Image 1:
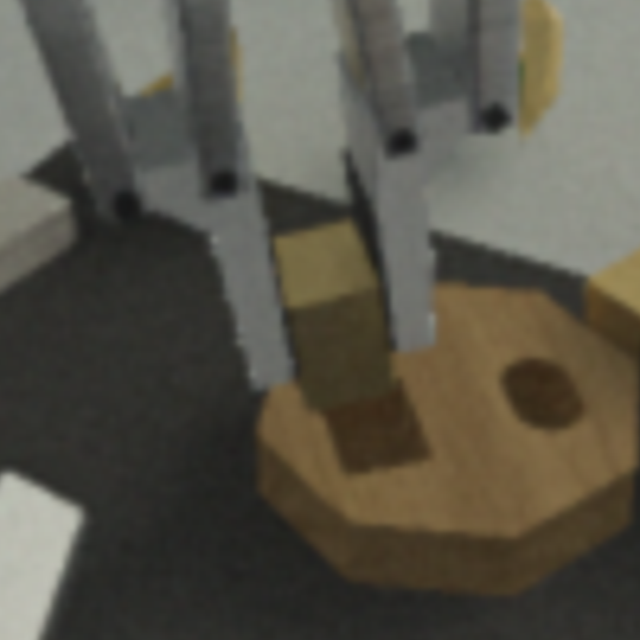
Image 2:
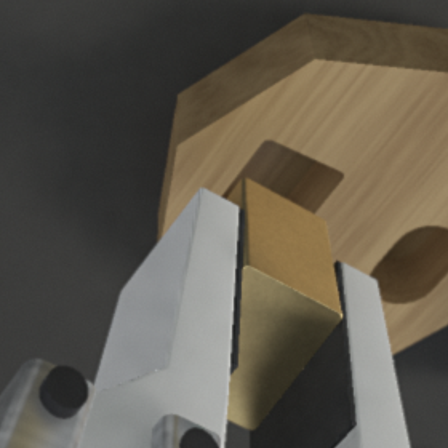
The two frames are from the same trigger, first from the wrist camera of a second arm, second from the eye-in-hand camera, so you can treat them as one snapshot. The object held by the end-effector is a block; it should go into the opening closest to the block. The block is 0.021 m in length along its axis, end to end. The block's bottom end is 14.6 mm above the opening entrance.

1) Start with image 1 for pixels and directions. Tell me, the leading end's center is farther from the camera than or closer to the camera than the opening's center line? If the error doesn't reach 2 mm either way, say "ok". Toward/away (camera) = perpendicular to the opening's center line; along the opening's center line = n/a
ok
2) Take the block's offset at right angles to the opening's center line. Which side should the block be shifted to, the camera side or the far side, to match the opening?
The far side, 1.1 mm.
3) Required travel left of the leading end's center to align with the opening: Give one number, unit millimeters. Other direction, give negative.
-6.0
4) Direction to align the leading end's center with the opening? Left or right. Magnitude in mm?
6.0 mm right
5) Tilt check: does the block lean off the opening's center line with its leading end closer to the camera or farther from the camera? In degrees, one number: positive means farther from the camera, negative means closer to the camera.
-5
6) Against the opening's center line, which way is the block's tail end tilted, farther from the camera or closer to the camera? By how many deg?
5° farther
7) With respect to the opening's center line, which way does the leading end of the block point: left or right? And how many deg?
8° right
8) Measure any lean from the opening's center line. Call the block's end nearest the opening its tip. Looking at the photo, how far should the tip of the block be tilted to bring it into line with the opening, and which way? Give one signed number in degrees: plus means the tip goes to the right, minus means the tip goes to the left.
-8°
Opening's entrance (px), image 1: (373, 424)
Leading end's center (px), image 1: (338, 365)
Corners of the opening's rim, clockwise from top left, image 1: (313, 390), (400, 374), (436, 459), (343, 477)
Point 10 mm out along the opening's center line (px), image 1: (373, 381)
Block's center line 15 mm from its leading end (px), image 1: (325, 294)
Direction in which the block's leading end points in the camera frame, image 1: [0.12, 0.88, 0.46]
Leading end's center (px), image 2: (246, 252)
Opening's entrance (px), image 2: (270, 203)
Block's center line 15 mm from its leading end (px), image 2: (249, 318)
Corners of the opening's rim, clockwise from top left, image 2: (266, 137), (347, 174), (273, 264), (194, 231)
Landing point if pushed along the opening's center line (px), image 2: (241, 189)
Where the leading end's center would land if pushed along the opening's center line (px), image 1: (339, 428)
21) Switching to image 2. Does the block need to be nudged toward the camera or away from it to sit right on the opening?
Away from it
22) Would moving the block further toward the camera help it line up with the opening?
No
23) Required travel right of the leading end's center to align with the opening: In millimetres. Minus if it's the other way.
4.7
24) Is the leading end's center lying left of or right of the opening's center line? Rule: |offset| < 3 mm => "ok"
Left
